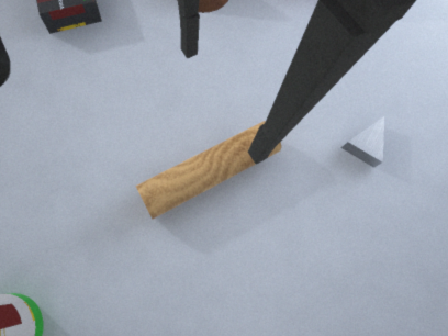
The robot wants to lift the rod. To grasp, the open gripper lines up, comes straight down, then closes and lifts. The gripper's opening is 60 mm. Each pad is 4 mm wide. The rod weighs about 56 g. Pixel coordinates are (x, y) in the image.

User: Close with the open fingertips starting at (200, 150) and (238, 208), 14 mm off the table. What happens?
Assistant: It's held firmly, and lifts cleanly.
